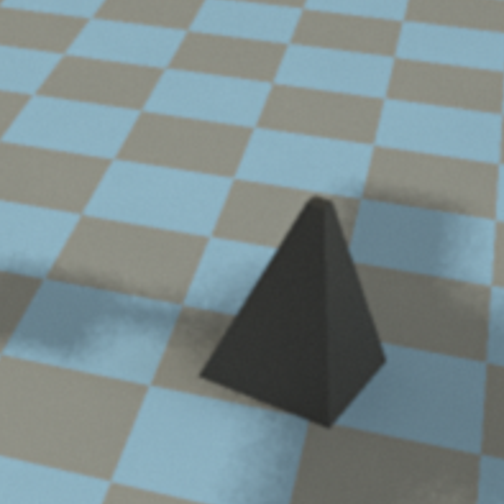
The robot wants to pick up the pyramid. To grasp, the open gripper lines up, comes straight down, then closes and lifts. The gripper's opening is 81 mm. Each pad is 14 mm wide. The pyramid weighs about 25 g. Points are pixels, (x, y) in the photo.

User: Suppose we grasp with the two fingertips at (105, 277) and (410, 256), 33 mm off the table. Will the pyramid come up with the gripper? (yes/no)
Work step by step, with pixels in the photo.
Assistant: Way in: clear.
The fingers overlap it by 18 mm from their tips.
Width at the pads: 22 mm
Once gripped, the pads press on it about 25° from head-on.
Weight: about 25 g
Center of mass: (300, 323), 0 mm horizontally from the middle of where it's gripped
The pads can hold that.
Answer: yes
